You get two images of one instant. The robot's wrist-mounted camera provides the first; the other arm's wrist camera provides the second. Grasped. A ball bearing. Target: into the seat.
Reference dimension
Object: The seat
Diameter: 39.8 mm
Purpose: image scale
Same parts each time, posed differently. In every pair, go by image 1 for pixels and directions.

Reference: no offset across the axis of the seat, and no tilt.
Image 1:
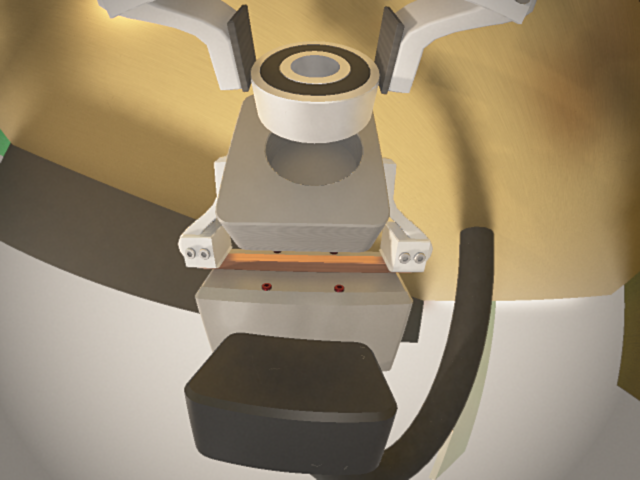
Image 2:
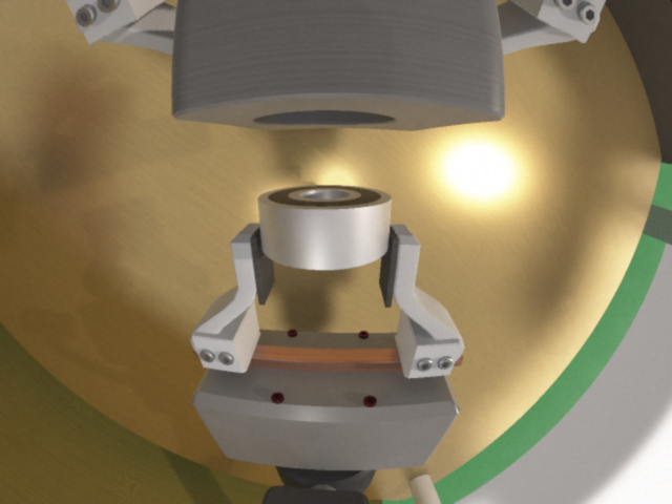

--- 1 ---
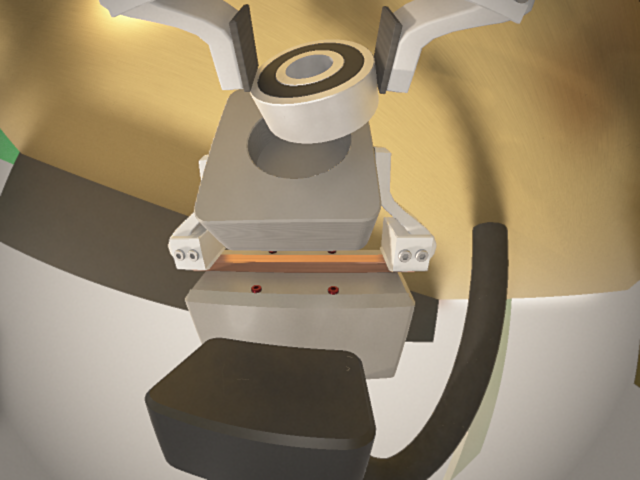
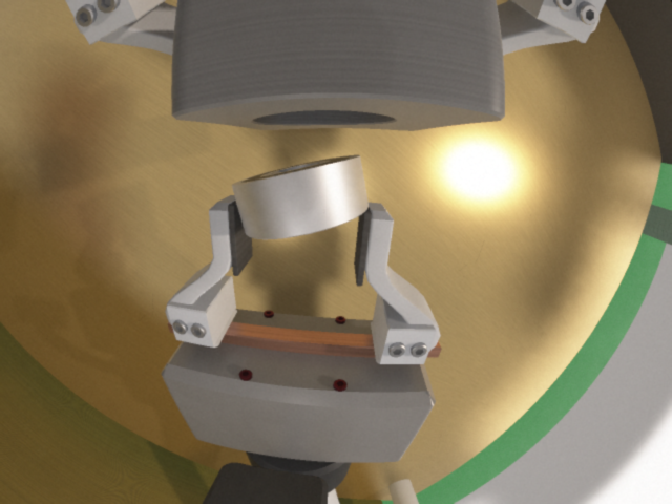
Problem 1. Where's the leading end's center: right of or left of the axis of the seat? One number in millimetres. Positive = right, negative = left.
9.0

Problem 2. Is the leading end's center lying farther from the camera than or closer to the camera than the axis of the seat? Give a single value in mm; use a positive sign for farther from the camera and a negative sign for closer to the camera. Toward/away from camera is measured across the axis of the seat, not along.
1.5

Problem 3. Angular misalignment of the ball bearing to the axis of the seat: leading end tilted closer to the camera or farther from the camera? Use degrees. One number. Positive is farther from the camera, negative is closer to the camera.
-1.3

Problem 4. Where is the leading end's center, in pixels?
(320, 102)
